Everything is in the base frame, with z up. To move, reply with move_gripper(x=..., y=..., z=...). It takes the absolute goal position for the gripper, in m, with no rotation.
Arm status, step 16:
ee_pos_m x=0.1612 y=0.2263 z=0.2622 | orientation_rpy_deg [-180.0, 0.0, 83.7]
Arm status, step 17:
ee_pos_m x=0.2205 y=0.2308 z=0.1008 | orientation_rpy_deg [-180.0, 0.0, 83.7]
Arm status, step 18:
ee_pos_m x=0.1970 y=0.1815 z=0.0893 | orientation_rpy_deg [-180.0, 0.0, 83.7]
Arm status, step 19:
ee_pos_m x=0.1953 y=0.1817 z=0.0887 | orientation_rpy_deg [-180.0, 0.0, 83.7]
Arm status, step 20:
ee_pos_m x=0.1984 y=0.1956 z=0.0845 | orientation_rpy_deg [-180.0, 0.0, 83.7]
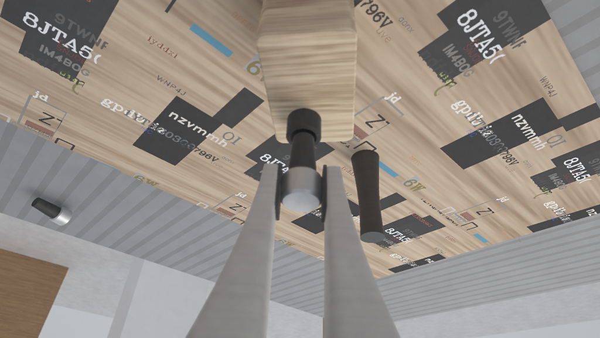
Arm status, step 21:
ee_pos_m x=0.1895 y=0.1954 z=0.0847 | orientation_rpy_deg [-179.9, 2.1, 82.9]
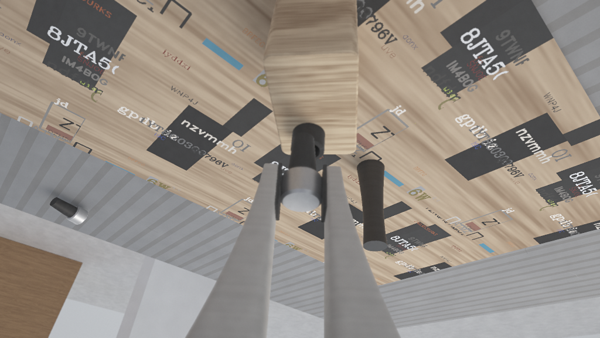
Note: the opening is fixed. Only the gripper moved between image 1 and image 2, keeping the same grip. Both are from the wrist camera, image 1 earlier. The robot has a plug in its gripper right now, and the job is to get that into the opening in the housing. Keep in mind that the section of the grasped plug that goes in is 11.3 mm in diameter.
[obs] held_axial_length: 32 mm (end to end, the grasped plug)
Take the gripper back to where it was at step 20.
move_gripper(x=0.1984, y=0.1956, z=0.0845)
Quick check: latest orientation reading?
[-179.9, 2.1, 82.9]
